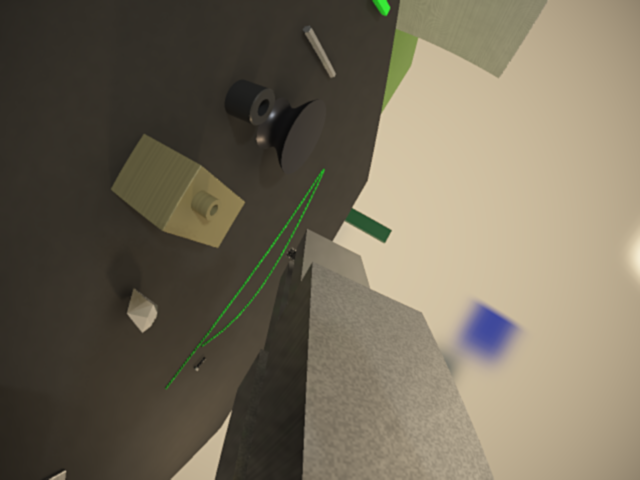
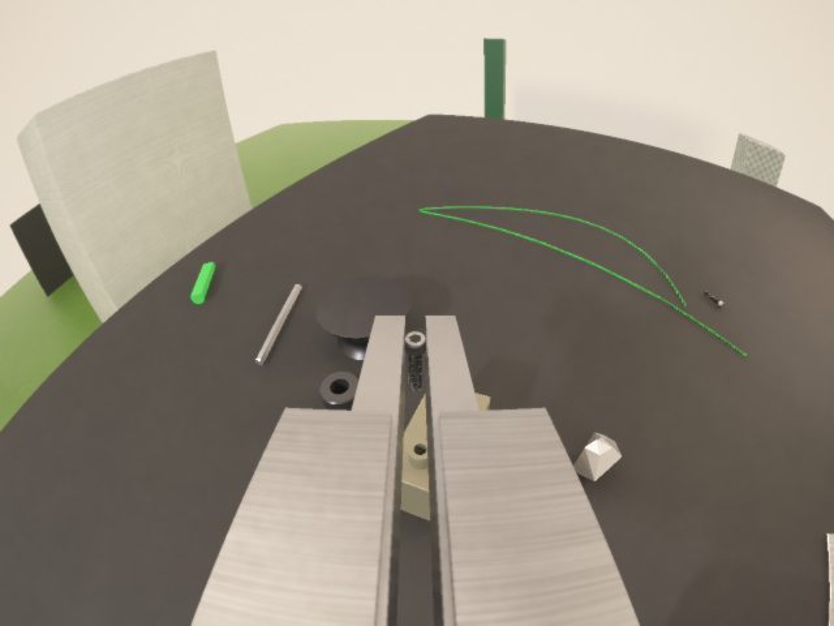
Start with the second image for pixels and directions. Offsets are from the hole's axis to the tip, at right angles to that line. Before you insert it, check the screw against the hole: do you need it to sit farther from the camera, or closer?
Closer
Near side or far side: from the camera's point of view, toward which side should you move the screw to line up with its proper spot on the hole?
Near side
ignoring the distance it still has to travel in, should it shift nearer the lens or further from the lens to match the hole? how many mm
nearer the lens, 3.3 mm
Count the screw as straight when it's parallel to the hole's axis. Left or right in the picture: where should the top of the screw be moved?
Left
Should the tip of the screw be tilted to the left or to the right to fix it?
The tip should be tilted to the right.
